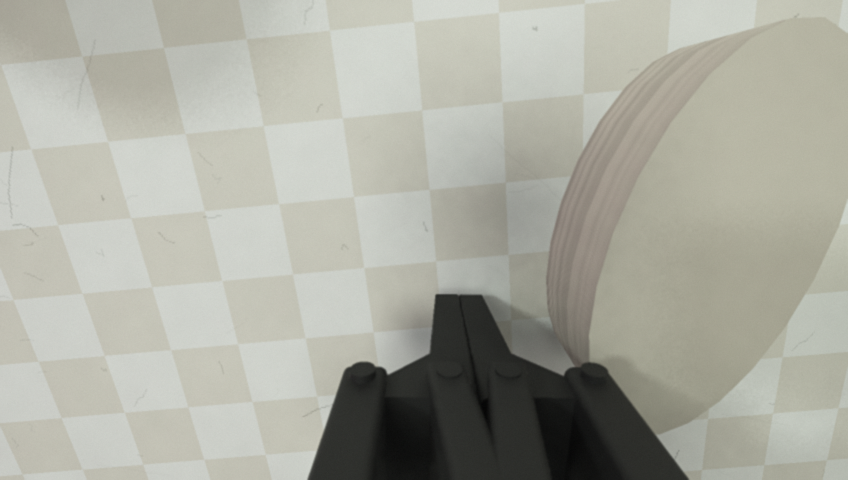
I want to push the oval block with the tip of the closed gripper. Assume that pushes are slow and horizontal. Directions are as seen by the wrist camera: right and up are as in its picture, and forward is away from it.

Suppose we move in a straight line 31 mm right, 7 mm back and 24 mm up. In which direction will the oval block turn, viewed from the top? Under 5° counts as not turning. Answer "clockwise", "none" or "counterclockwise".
none

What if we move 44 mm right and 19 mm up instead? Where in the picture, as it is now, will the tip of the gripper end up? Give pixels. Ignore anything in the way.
(618, 261)

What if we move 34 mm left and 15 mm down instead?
(333, 384)

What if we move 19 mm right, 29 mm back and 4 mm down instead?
(560, 379)

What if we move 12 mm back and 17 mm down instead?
(462, 407)
